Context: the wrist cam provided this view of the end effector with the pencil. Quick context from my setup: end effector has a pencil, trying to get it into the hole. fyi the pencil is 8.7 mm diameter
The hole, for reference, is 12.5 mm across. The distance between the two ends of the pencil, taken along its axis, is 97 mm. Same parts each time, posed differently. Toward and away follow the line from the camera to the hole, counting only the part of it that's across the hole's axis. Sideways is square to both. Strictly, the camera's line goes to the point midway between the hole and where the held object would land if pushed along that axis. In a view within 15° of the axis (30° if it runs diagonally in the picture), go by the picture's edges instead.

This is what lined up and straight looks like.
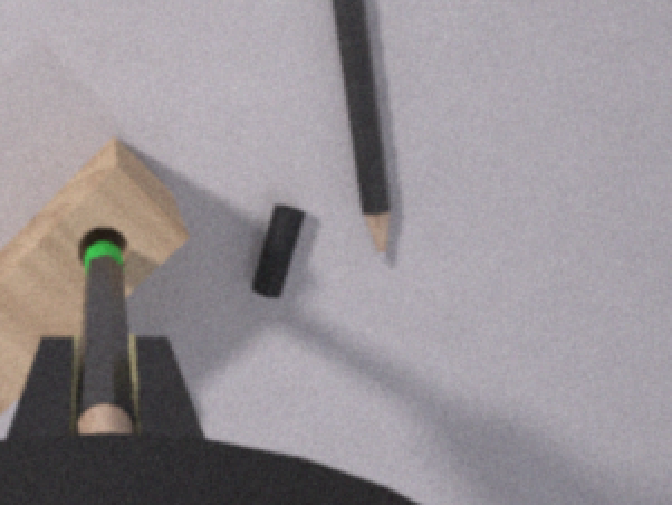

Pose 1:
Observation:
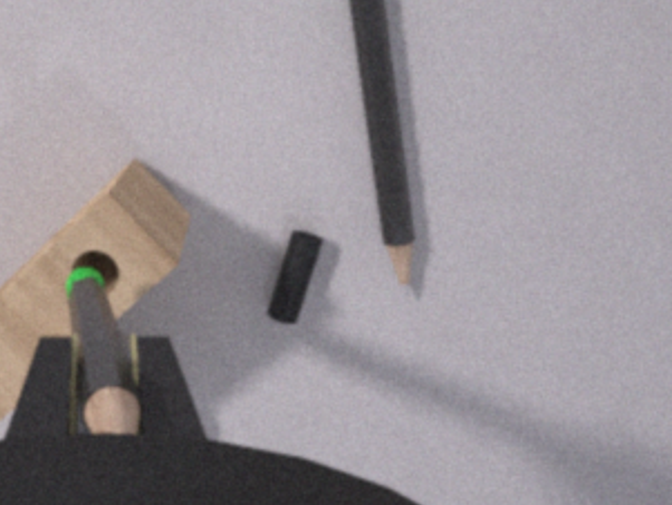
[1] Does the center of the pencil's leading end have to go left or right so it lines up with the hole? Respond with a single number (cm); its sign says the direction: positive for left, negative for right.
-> -0.09
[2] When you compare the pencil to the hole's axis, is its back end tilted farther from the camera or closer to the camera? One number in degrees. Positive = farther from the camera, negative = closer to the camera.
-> -13
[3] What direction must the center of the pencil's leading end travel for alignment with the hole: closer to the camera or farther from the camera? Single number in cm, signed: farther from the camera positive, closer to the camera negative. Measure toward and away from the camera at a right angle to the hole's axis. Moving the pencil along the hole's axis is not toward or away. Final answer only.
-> 0.16

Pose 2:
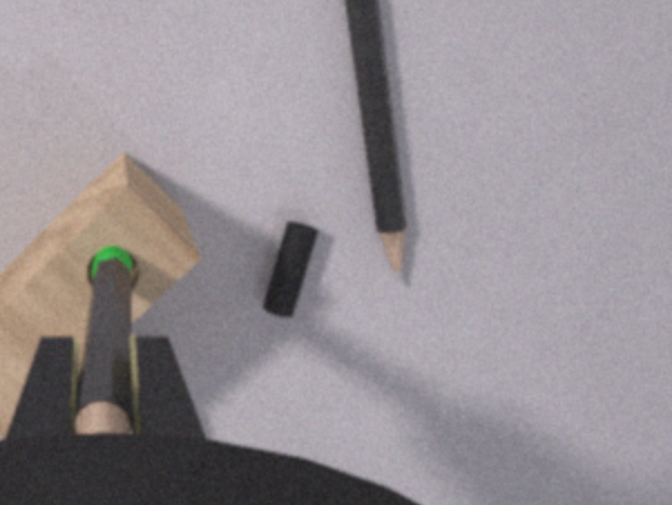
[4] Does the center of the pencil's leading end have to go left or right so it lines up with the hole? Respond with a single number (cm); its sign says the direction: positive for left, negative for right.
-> 0.00
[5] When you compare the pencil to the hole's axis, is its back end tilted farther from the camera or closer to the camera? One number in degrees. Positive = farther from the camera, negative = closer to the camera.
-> -1
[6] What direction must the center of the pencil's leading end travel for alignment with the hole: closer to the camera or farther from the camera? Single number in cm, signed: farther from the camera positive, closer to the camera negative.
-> 0.28

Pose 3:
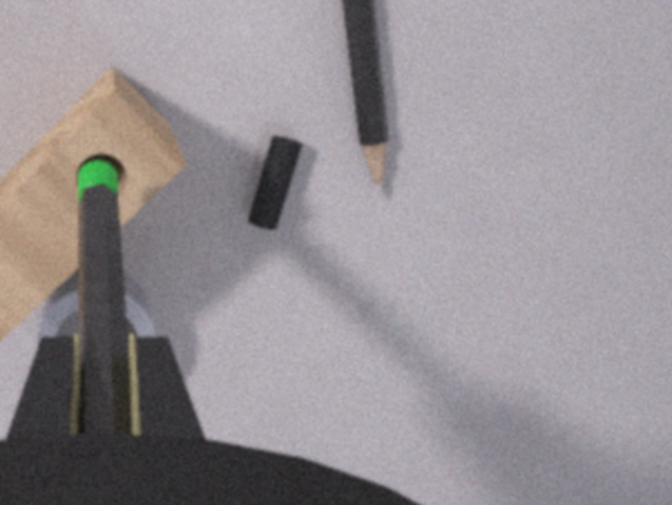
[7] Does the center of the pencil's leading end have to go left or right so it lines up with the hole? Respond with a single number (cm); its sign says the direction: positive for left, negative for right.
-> -0.09
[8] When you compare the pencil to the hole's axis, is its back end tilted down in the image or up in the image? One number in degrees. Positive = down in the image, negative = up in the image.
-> 17
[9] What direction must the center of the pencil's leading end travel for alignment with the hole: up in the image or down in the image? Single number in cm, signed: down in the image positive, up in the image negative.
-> 0.45

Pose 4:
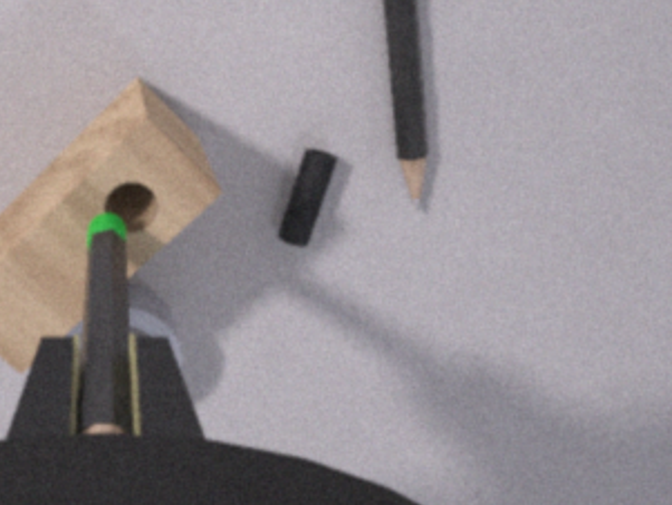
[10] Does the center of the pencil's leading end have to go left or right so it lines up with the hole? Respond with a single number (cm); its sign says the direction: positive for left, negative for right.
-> -0.58
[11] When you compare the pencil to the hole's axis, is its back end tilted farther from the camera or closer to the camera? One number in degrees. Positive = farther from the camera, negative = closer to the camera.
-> 1
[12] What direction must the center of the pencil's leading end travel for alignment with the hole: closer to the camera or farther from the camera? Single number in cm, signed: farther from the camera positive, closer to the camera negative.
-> -0.44

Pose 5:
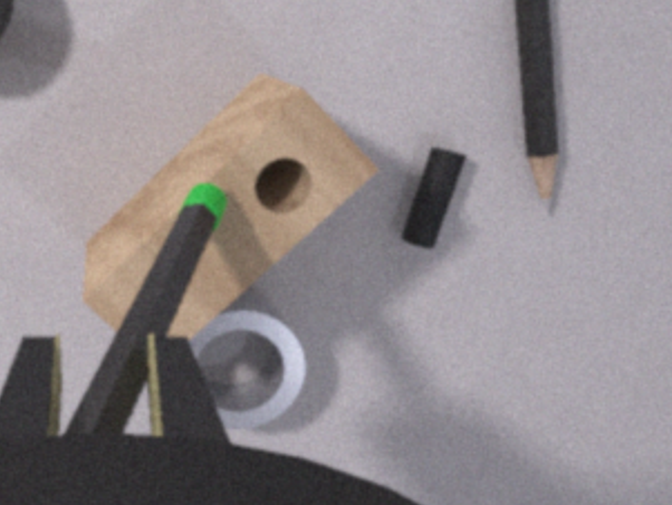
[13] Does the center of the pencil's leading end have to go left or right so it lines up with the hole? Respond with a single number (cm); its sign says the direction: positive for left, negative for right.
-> -1.66
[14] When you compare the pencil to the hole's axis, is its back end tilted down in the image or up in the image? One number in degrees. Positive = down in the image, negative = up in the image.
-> 15
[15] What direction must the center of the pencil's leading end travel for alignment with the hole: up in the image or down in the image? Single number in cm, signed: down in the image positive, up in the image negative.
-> -0.26

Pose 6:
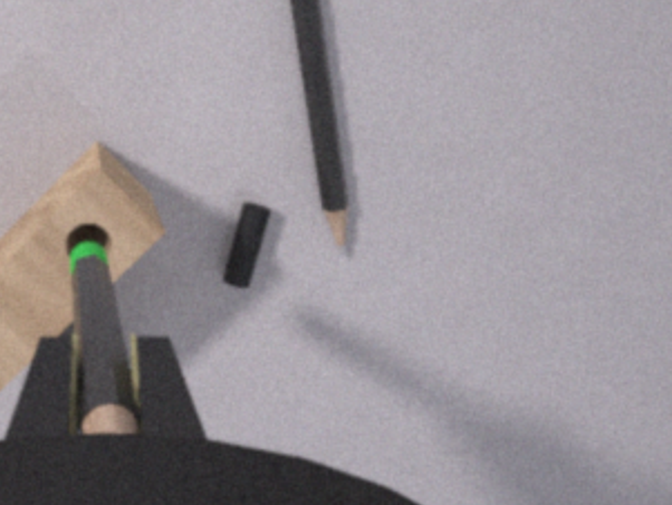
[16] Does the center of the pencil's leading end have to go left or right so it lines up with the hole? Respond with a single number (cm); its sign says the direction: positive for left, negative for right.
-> -0.01
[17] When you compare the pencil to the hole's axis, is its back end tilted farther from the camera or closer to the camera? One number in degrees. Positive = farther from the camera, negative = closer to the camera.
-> 0
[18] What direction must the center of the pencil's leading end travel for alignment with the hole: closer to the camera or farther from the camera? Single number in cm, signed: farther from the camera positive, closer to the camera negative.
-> 0.46

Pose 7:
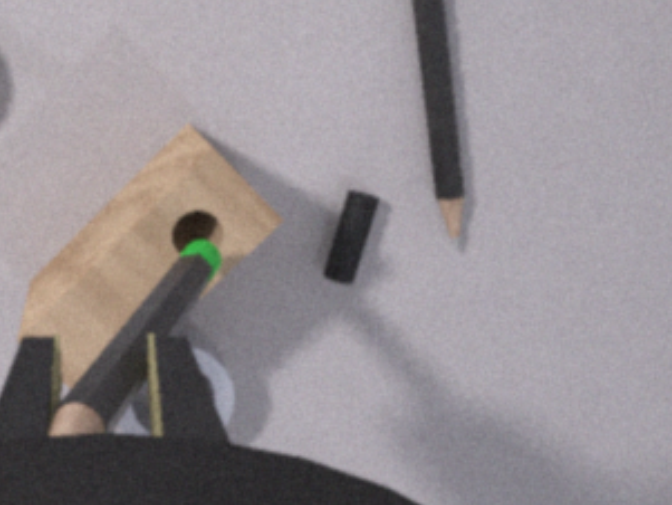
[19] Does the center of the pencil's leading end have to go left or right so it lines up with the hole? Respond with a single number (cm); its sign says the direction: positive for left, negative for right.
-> -0.10
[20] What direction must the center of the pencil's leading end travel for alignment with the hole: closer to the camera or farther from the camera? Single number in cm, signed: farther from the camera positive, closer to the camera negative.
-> -0.20
